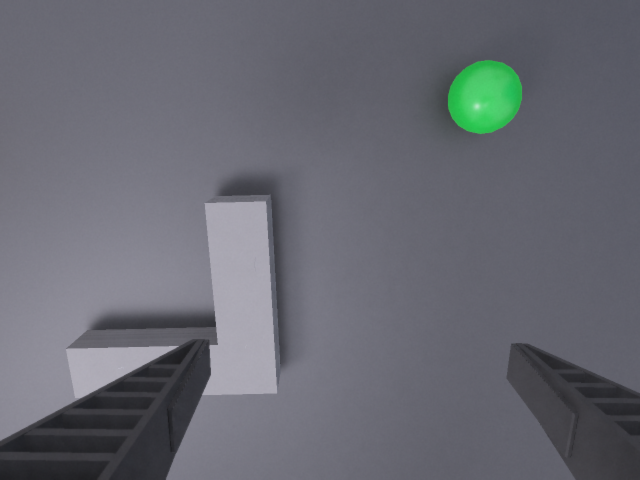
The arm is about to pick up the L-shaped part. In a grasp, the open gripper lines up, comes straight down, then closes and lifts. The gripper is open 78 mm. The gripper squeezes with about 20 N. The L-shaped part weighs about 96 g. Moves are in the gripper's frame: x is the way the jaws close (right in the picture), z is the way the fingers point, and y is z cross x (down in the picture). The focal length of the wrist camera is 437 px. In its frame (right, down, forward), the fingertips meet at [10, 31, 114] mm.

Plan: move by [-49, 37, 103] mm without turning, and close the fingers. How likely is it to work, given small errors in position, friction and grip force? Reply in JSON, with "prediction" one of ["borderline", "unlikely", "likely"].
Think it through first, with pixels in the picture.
Open fingertips: [165, 318] and [319, 320]
Their height above the table: 16 mm
Way in: clear.
The fingers overlap it by 5 mm from their tips.
Width at the pads: 28 mm
Once gripped, the pads press on it head-on.
Weight: about 96 g
Center of mass: [205, 324], 24 mm horizontally from the middle of where it's gripped
The pads can hold that.
Answer: {"prediction": "likely"}

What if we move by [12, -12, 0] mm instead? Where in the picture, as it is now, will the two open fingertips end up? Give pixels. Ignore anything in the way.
[255, 314] and [561, 318]

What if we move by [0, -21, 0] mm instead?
[206, 280] and [518, 284]

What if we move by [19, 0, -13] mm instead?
[280, 385] and [612, 389]

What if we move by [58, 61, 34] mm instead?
[396, 460] and [605, 462]

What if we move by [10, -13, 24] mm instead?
[260, 278] and [514, 281]

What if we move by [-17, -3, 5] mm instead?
[152, 336] and [440, 340]

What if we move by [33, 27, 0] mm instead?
[334, 447] and [615, 450]
